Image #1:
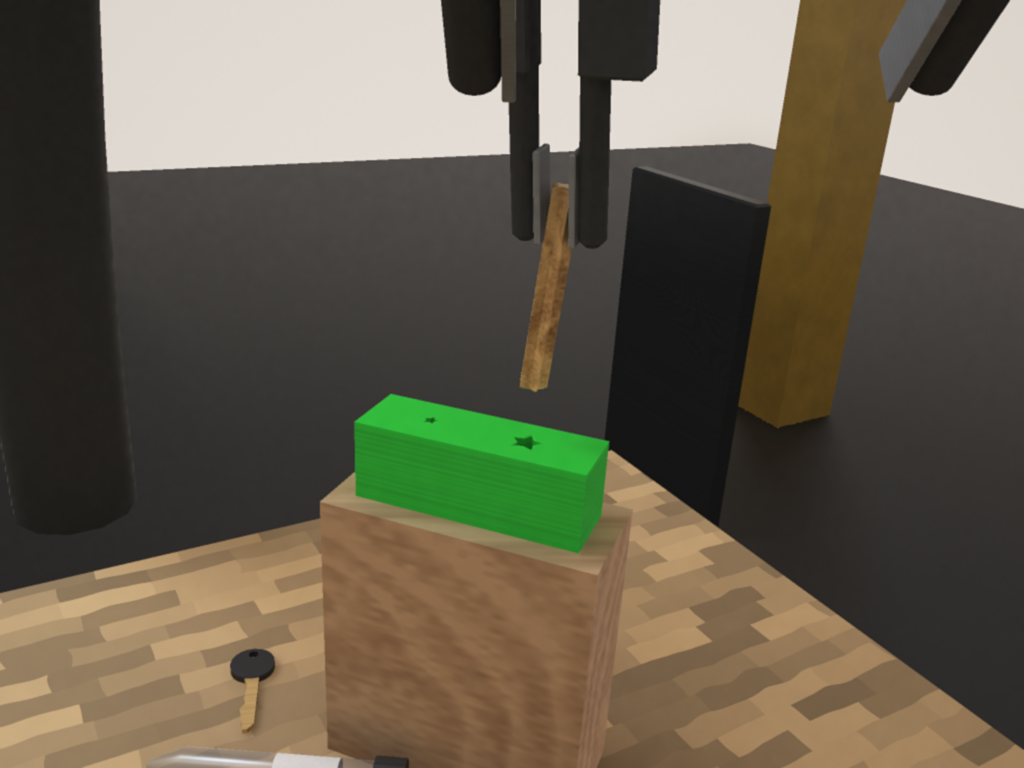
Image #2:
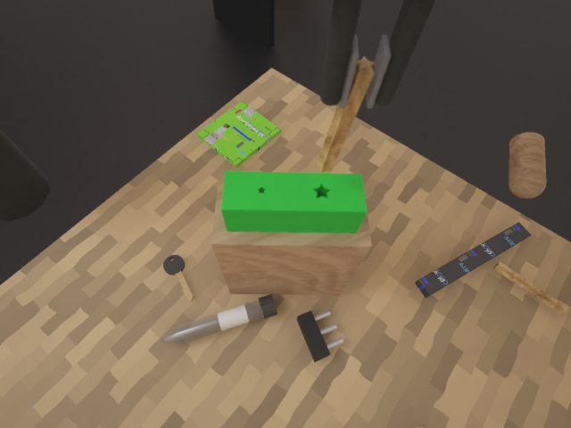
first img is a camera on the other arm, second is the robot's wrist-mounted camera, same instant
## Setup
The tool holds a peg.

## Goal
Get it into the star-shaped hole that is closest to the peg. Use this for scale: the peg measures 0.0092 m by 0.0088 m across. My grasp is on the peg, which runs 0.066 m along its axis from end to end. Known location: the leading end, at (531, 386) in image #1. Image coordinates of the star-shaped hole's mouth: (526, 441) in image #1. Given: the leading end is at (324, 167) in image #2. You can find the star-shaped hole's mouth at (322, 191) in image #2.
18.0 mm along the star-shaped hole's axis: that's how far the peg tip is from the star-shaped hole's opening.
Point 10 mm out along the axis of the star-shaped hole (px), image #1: (528, 413)
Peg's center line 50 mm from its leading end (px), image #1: (557, 237)
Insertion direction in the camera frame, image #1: [-0.05, 0.92, 0.40]
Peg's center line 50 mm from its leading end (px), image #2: (353, 95)
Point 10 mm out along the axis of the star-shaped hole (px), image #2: (324, 181)
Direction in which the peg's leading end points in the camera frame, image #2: [-0.13, 0.47, 0.87]
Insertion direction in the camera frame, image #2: [-0.03, 0.47, 0.88]
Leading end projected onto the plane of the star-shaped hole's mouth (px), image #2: (320, 186)
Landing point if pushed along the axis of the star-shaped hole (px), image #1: (528, 436)

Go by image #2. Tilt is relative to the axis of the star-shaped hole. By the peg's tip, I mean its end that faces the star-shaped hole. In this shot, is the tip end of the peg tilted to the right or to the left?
It's tilted to the left.

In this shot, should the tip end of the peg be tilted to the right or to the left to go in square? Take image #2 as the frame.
It should be tilted to the right.

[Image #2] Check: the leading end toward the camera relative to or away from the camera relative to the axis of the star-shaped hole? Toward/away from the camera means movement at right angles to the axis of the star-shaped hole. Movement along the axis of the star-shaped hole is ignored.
Away

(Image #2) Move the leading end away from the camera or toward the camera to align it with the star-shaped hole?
Toward

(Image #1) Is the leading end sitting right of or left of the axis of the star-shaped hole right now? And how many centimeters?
Right, 0.05 cm
